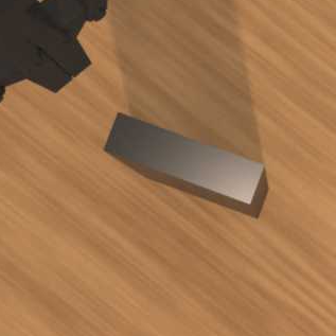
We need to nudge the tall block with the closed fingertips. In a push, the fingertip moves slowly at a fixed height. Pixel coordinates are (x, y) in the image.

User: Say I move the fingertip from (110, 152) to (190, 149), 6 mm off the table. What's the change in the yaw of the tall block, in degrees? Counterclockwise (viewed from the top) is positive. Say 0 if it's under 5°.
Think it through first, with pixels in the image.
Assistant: In the image, it goes mostly right.
The center of mass is at (197, 172). Projected to the push's height, it's at (206, 182).
The push's line passes above the center of mass.
Pushing right, above the center of mass, turns it clockwise.
Answer: -39
